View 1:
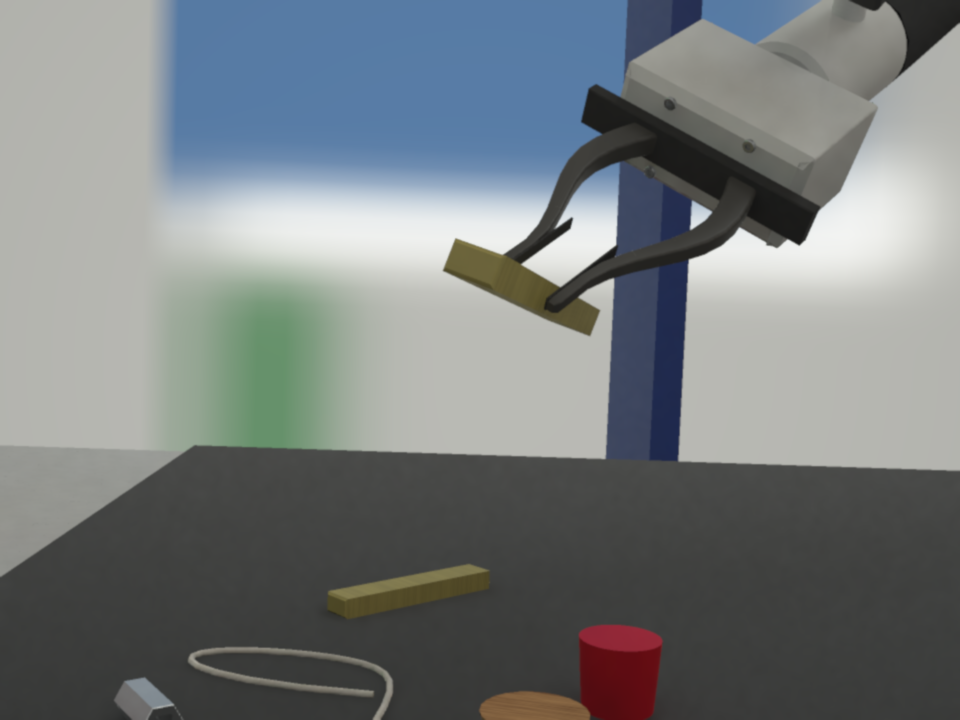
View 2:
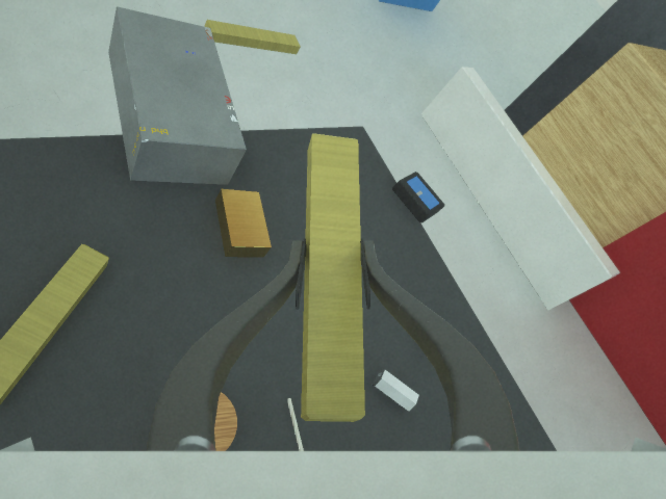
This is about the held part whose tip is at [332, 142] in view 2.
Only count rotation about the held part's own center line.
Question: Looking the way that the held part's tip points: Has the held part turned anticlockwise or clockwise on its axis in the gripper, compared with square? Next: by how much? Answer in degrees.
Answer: 12° clockwise

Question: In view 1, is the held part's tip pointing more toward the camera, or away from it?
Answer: toward

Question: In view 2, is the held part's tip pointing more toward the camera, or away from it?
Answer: away

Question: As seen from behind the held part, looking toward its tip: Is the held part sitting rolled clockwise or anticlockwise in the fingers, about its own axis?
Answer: clockwise

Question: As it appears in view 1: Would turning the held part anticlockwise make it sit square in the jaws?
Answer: no

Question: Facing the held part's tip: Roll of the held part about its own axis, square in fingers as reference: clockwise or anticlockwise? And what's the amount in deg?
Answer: 12° anticlockwise
